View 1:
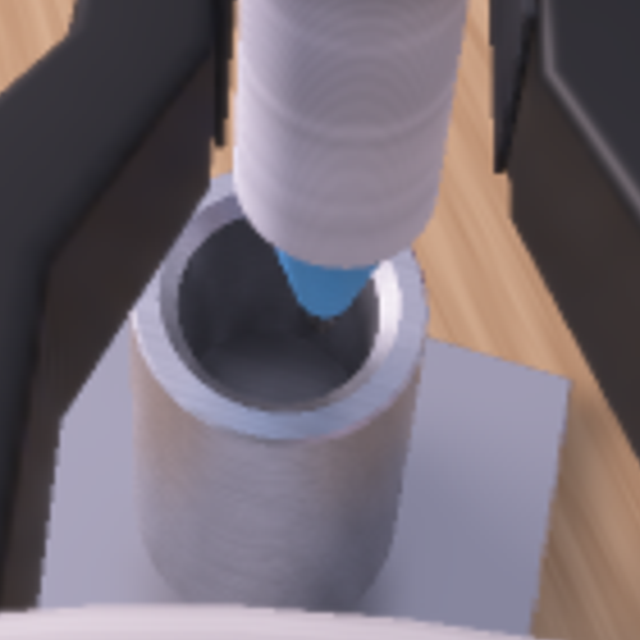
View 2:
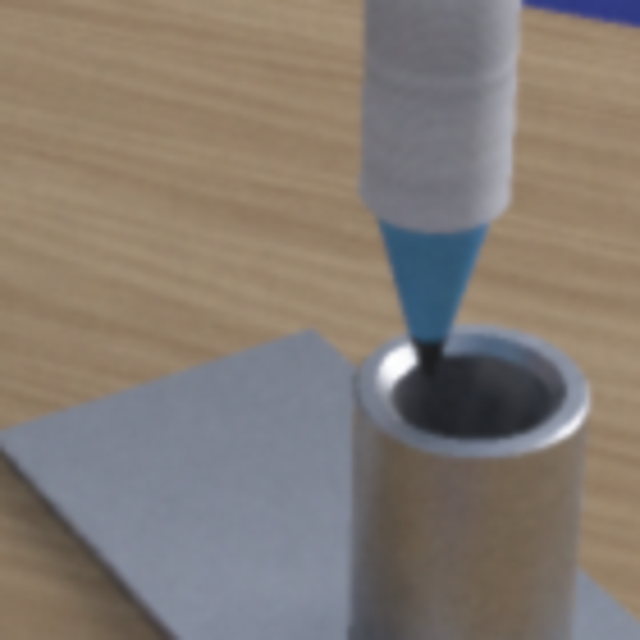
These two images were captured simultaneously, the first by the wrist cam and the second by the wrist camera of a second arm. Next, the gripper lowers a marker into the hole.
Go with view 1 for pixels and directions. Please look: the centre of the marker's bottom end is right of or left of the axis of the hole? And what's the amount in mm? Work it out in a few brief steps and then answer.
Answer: Lower end at (320, 325), hole at (278, 295)
Gap along the axis ≈ 1.8 mm
Pushed straight in, it lands at (319, 336)
Its miss has a component of 43.7 px right
Scale that way ≈ 11.85 px/mm
Offset = 43.7 / 11.85 = 3.7 mm
Final answer: right, 3.7 mm

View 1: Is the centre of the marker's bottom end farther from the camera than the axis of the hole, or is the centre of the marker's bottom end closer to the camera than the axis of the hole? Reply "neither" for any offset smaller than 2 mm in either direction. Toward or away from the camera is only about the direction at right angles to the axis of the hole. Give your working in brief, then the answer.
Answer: View 1: lower end at (320, 325), hole at (278, 295)
View 2: lower end at (427, 372), hole at (471, 386)
Let g be the gap along the axis, d the offset away from view 1's camera, and s the offset to the right in view 1
s ≈ 3.7 mm
In view 1 it looks -2.0 mm out along the axis: 0.48 g + 0.88 d - 0.02 s = -2.0
In view 2 it looks 1.2 mm out along the axis: 0.82 g - 0.4 d - 0.4 s = 1.2
Solving: g = 1.7 mm, d = -3.1 mm
Final answer: closer
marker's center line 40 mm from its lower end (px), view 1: (348, 42)
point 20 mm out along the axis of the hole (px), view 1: (288, 167)
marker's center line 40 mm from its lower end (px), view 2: (440, 51)
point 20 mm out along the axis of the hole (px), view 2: (478, 230)
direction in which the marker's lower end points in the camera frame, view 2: [0.03, 0.85, 0.53]
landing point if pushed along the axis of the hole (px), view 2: (426, 385)
